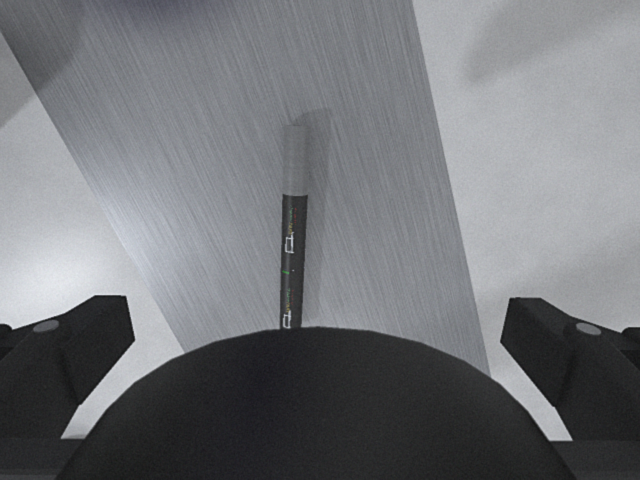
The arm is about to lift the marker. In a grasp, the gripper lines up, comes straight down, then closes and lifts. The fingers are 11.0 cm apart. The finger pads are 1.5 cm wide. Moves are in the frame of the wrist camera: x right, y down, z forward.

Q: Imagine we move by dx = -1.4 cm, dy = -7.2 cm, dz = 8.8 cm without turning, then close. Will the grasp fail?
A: Yes

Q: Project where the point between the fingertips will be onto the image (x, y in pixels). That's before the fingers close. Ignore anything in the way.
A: (293, 152)

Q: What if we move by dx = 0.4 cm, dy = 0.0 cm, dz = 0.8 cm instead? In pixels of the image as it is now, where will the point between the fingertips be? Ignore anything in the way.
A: (331, 313)

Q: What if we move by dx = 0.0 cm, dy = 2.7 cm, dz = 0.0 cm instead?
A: (318, 410)

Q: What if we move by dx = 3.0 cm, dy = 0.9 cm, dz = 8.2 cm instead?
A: (374, 300)

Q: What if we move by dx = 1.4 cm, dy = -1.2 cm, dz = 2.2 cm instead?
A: (357, 270)
